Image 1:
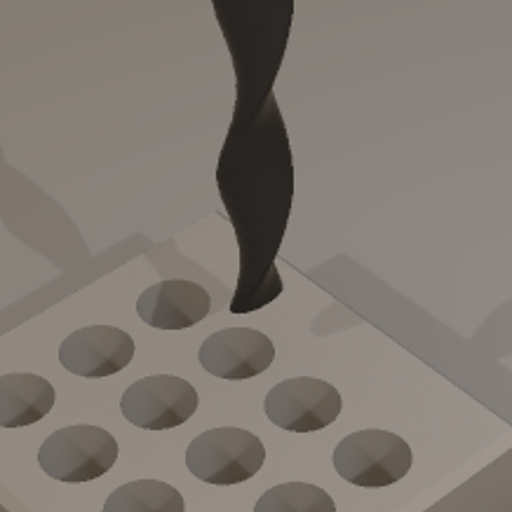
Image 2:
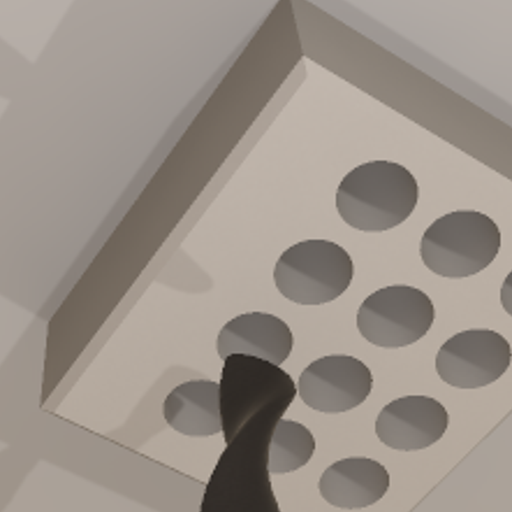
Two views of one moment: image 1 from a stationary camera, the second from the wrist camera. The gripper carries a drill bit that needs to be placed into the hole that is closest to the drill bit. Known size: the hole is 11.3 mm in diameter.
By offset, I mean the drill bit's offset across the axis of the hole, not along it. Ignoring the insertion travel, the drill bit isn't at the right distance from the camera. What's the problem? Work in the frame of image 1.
It's too close to the camera.
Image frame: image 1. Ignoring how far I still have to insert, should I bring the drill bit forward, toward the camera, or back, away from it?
I should bring it back.
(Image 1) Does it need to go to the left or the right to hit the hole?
left
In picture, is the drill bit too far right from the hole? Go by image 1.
Yes
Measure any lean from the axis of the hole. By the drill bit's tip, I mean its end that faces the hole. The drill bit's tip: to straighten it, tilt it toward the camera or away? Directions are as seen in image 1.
Away, by 8°.
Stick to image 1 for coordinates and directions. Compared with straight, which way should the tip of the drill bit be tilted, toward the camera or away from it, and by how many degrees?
Away from the camera, 8°
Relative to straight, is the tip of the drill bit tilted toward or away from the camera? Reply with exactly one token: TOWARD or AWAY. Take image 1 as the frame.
TOWARD
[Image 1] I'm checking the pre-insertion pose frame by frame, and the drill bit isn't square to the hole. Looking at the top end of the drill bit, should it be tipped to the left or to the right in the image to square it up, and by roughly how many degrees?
To the left, about 3°
